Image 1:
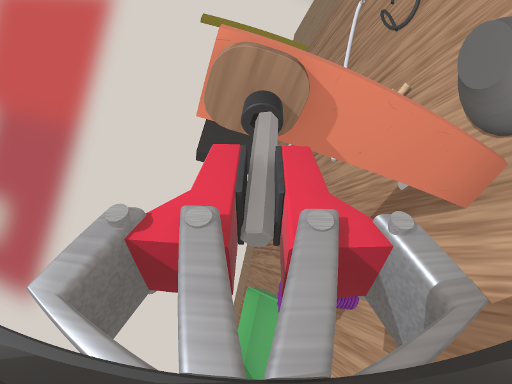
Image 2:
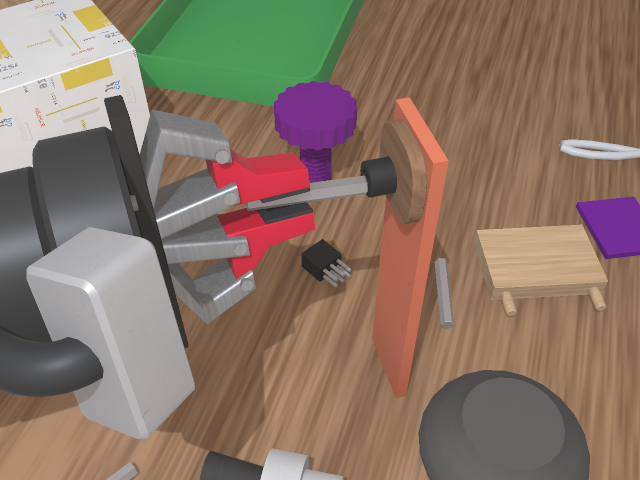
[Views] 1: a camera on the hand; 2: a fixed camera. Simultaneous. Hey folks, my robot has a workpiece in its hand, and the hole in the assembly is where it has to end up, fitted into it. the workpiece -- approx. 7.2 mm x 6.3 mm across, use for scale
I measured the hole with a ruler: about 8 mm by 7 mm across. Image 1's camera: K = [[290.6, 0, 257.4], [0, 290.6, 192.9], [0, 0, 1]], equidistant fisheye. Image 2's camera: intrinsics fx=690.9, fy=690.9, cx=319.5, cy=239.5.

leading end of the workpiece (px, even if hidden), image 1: (266, 119)
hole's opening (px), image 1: (262, 122)
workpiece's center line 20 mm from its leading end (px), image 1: (263, 162)
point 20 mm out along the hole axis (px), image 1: (259, 161)
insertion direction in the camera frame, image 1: [0.05, -0.71, 0.70]
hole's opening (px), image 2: (365, 179)
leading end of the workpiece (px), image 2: (366, 184)
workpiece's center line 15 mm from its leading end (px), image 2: (325, 190)
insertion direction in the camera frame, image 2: [0.96, -0.20, 0.18]
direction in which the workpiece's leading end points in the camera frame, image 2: [0.98, -0.15, 0.13]
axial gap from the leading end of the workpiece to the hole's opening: 0.4 mm
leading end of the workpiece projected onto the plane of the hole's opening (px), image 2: (366, 184)
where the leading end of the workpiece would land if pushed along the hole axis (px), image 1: (266, 118)

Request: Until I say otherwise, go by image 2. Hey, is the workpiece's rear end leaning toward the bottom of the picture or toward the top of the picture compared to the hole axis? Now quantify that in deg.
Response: 3° up

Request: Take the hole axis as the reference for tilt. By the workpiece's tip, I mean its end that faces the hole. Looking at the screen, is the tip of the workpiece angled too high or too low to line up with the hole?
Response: Too low

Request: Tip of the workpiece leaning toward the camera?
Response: Yes

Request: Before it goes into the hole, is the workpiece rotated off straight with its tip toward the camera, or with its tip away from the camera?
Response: It's rotated with its tip toward the camera.

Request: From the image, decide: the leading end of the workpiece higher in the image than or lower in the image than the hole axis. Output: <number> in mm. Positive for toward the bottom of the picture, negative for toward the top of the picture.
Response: 1.9

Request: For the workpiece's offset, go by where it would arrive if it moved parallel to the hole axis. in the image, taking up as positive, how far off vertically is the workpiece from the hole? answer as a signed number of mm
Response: -1.9 mm

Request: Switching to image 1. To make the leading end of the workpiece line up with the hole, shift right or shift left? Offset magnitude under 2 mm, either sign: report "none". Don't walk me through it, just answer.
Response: none
